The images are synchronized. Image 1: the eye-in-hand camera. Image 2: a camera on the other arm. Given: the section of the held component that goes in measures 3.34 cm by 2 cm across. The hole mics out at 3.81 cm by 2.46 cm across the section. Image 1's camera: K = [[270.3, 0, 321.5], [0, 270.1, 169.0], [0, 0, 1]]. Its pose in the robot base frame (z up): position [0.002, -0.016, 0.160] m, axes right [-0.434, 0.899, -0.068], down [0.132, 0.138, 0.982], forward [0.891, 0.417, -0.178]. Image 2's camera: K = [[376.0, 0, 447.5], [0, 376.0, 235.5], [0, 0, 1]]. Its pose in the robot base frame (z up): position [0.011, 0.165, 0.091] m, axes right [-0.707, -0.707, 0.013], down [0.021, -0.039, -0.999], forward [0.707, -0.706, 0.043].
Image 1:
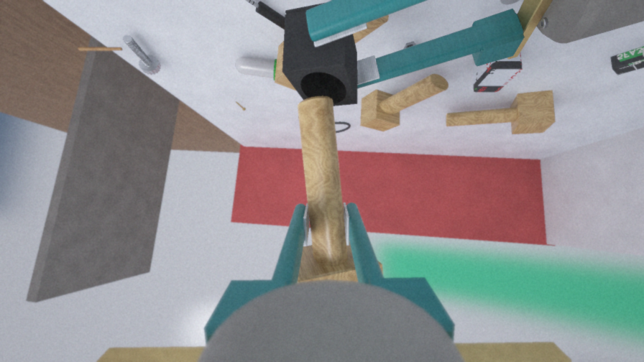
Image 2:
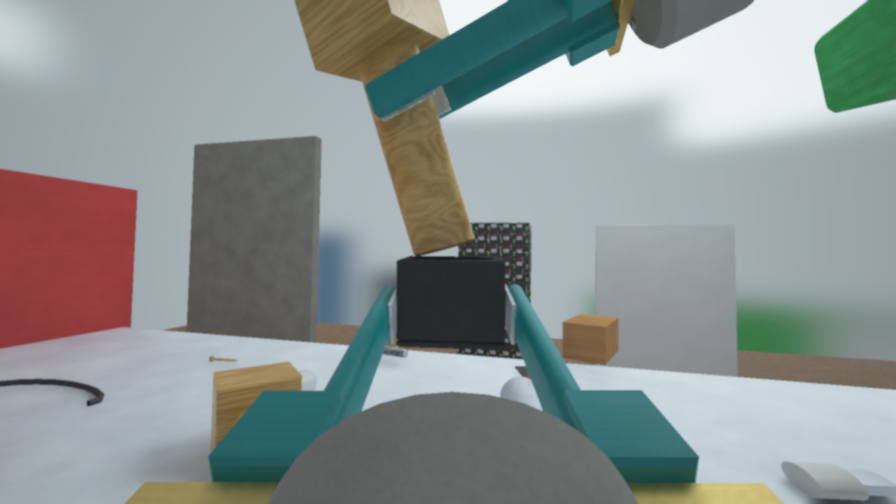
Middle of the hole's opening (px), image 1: (324,90)
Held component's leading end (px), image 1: (314,101)
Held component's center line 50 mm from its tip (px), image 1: (323,186)
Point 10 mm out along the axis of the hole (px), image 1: (323,106)
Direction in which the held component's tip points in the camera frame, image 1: [-0.10, -0.99, -0.08]
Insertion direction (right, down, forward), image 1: [0.02, -0.98, 0.19]
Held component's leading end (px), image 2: (443,248)
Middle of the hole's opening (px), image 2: (452,258)
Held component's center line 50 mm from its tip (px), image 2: (413,146)
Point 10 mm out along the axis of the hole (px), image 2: (453,236)
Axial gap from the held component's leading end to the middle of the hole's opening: 4.0 mm
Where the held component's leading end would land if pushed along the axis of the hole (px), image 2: (443,257)
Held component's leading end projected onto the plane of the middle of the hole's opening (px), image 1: (314,95)
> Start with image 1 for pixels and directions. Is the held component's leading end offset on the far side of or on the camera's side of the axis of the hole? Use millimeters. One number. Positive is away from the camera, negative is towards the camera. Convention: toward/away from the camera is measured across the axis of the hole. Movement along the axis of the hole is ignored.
6.6
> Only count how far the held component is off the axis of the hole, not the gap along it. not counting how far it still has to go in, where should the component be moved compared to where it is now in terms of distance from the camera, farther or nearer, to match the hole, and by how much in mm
nearer, 6.6 mm
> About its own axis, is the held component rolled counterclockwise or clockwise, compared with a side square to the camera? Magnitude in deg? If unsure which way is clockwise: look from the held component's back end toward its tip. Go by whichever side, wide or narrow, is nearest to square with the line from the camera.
Clockwise, 13 deg
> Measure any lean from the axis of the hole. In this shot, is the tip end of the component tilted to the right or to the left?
It's tilted to the left.
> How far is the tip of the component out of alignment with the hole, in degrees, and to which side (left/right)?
7 degrees, left
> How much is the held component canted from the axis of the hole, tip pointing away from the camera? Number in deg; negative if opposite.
-15
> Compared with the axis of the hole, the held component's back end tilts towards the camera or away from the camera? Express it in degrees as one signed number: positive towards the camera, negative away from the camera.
-15
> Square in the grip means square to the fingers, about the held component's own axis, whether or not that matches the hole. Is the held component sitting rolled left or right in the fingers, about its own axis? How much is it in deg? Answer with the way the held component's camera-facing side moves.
Right, 14 deg
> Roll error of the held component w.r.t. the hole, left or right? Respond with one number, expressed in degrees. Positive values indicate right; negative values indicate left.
28
